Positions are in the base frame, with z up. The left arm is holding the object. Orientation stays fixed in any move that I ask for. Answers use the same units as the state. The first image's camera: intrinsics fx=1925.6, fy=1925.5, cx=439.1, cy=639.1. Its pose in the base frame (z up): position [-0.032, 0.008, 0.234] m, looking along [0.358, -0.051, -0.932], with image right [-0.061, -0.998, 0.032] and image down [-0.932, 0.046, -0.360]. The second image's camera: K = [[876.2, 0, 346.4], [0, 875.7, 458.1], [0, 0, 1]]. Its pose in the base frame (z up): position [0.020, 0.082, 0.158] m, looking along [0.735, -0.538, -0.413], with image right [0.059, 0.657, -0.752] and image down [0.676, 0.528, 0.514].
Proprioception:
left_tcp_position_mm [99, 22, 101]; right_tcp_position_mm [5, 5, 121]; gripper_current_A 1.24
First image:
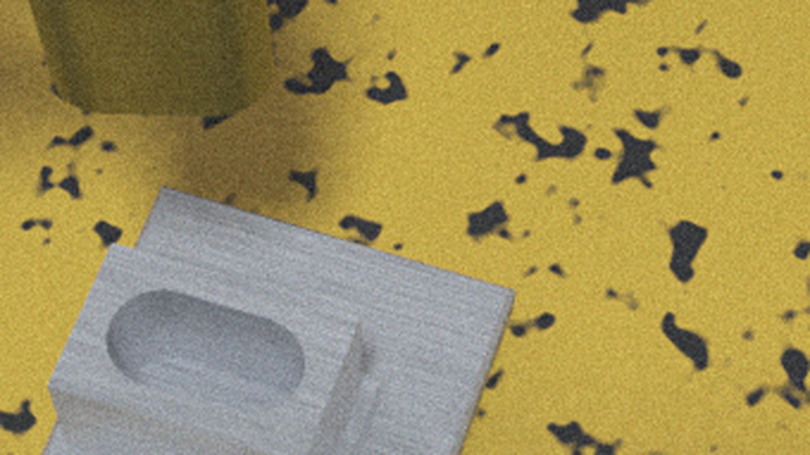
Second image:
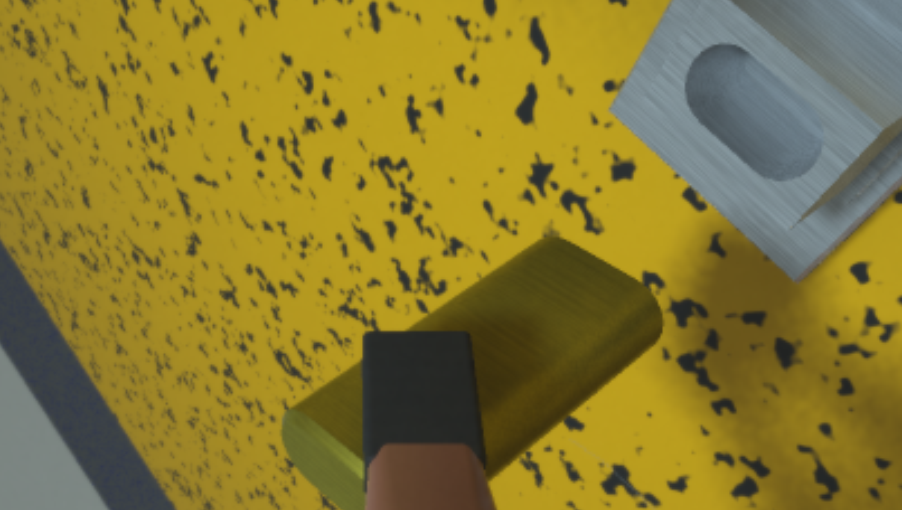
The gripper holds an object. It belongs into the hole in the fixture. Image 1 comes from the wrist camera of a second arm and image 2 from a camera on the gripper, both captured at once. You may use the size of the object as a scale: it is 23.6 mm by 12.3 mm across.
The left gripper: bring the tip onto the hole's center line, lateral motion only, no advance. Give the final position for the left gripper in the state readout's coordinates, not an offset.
[86, 21, 101]
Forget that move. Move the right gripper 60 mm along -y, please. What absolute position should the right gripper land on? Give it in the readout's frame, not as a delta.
[5, -55, 121]
